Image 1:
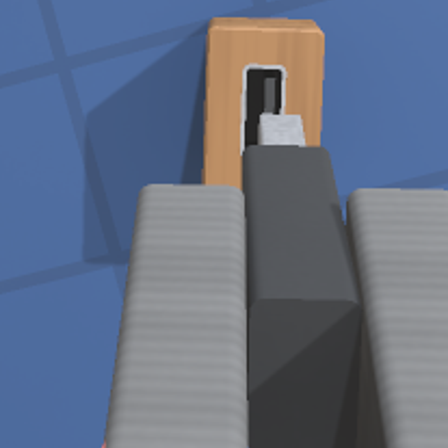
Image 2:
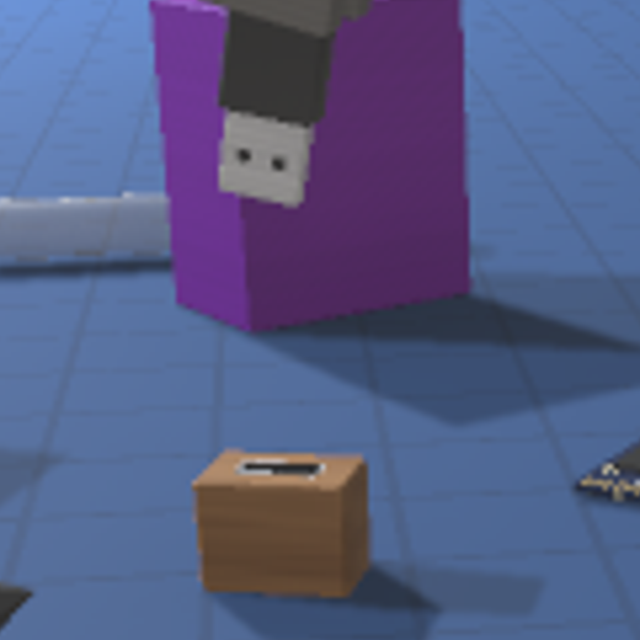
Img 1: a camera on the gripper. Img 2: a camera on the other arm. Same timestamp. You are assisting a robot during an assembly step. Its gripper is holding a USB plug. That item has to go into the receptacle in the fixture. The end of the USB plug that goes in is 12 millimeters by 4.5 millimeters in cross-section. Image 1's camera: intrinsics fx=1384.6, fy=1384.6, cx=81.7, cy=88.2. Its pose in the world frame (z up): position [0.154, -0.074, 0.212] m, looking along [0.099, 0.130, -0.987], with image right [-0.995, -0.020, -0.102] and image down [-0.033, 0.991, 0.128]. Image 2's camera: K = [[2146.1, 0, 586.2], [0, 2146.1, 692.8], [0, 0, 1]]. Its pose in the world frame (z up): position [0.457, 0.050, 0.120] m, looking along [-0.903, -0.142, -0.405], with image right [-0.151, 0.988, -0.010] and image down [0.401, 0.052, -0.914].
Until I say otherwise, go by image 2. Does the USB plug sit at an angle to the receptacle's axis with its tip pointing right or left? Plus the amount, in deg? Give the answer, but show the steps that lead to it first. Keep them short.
Tip at (260, 195)
20 mm back along its center line: (277, 58)
If it were straight, that would be at (250, 55)
The difference has a component of 27.3 px right
At about 7.01 px/mm, that's 27.3 / 7.01 = 3.9 mm
Its back end leans asin(3.9 / 20) = 11° that way, so its tip points left
Answer: left, 11°

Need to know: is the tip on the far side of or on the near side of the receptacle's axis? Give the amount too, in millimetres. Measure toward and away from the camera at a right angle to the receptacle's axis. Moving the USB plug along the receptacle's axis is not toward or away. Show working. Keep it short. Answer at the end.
Tip at (260, 195), receptacle at (280, 468)
Gap along the axis ≈ 42.0 mm
Pushed straight in, it lands at (279, 467)
Its miss has a component of 1.4 px to the far side
Scale that way ≈ 1.96 px/mm
Offset = 1.4 / 1.96 = 0.7 mm
Answer: far side, 0.7 mm

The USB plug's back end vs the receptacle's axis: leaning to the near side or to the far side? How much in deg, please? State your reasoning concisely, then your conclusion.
If it were straight, the USB plug would be seen about 79° from end-on
It's seen about 77° from end-on
Its back end leans 79 - 77 = 2° to the near side, so its tip points to the far side
Answer: near side, 2°

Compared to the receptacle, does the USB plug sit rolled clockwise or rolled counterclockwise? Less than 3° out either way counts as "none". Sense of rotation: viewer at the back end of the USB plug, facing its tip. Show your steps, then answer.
Across its tip, its midline runs from (220, 186) to (299, 204)
Matched to the receptacle, that would run from (221, 186) to (299, 204)
So it's rolled about 1° counterclockwise
Answer: none
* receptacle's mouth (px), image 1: (262, 112)
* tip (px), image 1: (278, 164)
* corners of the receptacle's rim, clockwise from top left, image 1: (246, 68), (282, 69), (278, 156), (243, 155)
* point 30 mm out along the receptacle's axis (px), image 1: (269, 149)
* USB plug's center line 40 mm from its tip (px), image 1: (299, 345)
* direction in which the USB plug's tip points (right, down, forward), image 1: [0.09, -0.32, 0.94]
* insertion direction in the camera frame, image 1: [0.10, -0.13, 0.99]
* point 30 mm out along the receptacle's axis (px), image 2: (267, 277)
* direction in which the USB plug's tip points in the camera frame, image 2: [-0.19, 0.89, 0.41]
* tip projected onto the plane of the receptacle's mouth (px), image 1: (267, 110)

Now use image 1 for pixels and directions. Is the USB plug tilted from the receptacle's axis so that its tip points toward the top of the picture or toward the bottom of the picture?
up

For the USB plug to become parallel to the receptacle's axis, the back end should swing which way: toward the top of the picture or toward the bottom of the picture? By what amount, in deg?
up, 12°

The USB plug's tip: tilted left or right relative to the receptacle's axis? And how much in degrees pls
left, 1°

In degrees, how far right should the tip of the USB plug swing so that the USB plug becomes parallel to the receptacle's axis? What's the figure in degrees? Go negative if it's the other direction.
1
